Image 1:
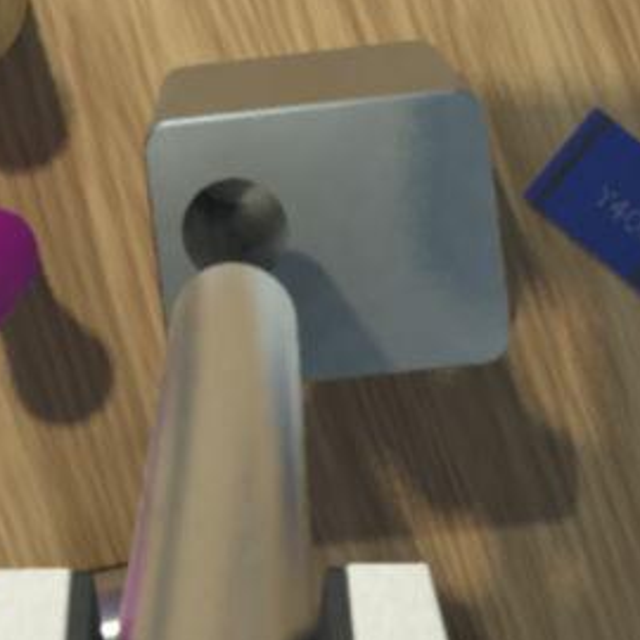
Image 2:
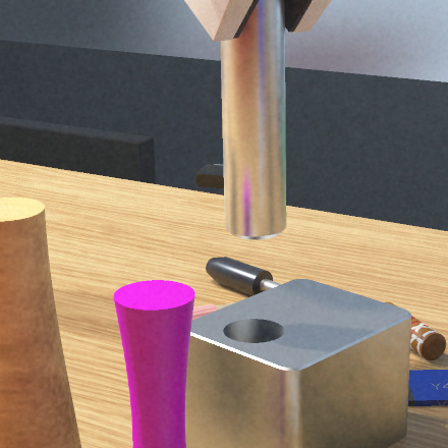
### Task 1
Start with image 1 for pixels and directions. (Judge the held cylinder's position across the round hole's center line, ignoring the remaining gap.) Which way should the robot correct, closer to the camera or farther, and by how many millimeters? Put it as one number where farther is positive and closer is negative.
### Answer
-0.9 mm

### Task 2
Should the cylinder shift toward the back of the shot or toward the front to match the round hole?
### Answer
Toward the front
